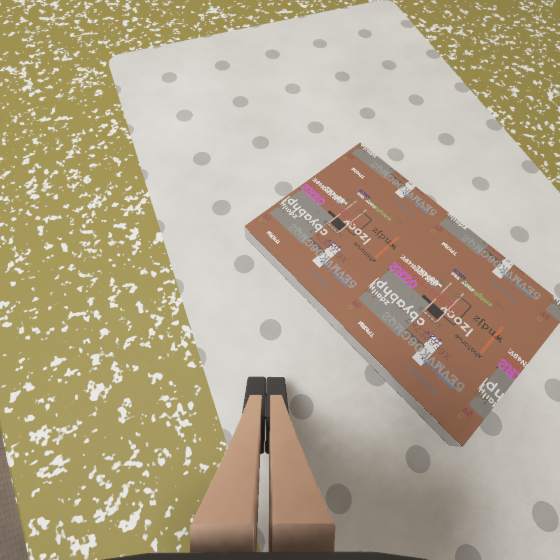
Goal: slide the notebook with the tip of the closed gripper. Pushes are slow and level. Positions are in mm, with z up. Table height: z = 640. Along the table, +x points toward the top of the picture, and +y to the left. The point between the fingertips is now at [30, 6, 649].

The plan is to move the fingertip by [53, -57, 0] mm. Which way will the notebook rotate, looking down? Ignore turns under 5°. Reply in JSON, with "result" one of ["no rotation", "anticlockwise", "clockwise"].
{"result": "no rotation"}

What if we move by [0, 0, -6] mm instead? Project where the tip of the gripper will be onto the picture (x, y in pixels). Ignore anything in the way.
[266, 393]
